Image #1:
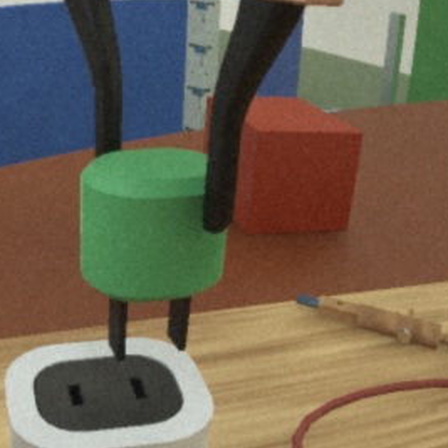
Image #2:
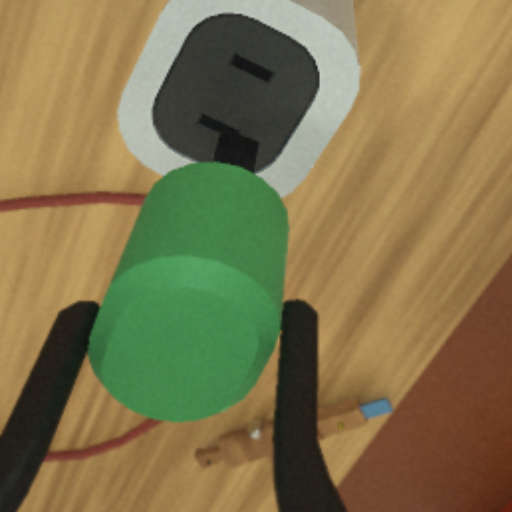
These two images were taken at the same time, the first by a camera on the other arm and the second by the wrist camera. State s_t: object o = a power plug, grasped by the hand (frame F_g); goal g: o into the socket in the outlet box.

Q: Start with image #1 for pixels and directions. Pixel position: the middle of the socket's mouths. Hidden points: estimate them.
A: (107, 390)

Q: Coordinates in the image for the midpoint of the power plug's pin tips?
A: (146, 348)

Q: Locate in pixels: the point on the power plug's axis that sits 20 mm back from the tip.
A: (152, 258)

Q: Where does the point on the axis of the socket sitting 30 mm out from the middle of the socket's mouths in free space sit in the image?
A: (110, 254)

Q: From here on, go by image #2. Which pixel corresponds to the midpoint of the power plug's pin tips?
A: (226, 168)

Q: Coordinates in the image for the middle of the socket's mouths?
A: (234, 99)

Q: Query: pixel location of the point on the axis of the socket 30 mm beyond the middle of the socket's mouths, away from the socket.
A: (206, 209)

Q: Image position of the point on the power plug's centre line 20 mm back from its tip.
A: (206, 249)

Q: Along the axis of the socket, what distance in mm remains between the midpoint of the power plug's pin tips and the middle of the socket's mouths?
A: 7 mm

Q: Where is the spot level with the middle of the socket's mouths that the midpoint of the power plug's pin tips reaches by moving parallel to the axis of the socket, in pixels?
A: (231, 146)

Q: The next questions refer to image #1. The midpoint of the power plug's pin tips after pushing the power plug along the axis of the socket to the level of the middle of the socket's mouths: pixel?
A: (144, 375)

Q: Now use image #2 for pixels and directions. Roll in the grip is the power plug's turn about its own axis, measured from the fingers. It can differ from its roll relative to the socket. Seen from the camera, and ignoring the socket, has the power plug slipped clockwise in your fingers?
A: Yes

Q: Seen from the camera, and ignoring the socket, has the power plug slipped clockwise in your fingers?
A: Yes

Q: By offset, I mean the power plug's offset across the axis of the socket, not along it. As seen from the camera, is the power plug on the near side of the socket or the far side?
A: far

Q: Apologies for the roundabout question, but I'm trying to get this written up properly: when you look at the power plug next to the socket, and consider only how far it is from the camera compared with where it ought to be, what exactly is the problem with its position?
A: It's too far from the camera

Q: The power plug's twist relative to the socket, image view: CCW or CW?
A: CCW

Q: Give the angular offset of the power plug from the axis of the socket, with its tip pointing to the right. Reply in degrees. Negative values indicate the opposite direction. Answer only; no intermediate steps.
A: 0.5

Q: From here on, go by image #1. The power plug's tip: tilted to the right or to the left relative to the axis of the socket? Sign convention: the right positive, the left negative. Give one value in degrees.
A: -0.5

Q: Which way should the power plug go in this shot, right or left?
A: It should go left.
